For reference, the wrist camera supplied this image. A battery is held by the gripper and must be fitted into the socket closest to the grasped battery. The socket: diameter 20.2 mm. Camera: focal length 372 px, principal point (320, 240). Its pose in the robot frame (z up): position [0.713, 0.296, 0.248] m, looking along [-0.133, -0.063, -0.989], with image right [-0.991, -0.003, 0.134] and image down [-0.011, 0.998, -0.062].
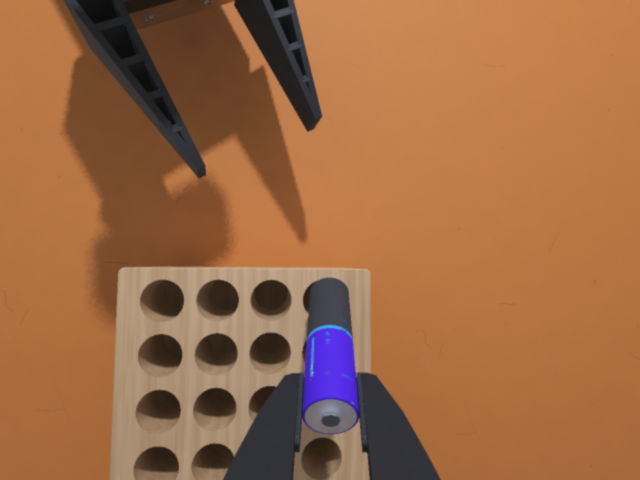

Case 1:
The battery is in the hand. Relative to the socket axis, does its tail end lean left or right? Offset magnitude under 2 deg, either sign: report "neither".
left
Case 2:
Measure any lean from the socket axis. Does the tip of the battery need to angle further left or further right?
Further left
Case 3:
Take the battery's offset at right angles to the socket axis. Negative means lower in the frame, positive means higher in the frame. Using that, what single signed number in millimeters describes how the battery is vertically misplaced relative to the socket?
+4 mm
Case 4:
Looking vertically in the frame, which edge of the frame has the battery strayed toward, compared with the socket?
The top edge
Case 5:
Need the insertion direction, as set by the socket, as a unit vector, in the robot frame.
[0.00, 0.00, -1.00]
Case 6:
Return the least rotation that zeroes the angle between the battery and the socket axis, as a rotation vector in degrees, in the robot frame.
[32, -8, 0]
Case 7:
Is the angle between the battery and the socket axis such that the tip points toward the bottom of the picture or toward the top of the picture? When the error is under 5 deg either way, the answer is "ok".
up
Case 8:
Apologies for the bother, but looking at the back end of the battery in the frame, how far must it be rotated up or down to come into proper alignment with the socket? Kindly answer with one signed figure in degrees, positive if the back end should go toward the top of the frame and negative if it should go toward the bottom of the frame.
+32°
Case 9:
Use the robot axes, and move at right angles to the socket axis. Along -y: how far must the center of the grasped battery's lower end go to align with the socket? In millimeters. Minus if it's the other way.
-4
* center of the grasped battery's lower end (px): (329, 293)
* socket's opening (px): (322, 299)
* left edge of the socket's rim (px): (302, 300)
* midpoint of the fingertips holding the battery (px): (330, 376)
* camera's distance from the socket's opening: 19.0 cm
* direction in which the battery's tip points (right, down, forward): [0.02, -0.48, 0.88]
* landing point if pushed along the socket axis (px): (325, 290)
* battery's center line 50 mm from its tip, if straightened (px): (352, 304)
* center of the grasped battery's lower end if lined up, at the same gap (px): (326, 302)
